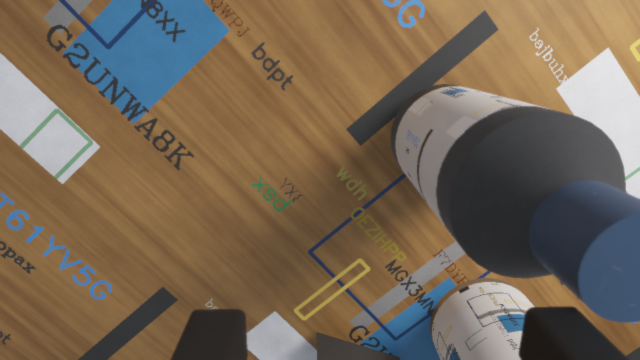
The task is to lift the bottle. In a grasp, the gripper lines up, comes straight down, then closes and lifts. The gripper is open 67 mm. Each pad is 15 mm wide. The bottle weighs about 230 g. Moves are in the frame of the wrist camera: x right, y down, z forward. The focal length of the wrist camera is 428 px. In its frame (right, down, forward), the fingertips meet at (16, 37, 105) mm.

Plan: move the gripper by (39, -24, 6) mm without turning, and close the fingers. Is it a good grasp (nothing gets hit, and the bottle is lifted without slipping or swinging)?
Yes
